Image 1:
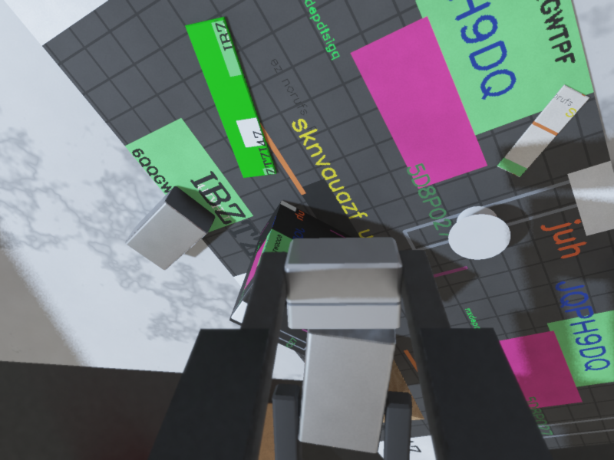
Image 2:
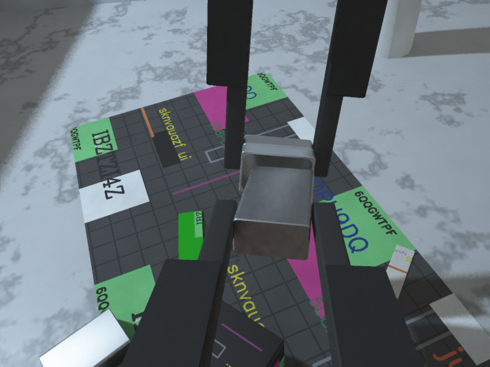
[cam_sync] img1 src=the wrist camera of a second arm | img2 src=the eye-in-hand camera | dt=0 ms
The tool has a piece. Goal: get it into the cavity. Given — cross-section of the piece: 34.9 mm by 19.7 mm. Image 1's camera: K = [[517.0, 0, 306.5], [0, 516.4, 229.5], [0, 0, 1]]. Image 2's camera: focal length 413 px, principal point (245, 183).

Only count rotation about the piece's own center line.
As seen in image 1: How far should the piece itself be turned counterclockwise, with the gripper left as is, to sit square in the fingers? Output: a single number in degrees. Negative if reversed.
-1

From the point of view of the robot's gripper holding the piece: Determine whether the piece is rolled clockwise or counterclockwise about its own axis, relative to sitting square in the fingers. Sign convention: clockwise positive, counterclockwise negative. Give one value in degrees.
1

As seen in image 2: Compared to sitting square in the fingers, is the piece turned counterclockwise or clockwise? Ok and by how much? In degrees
1° clockwise
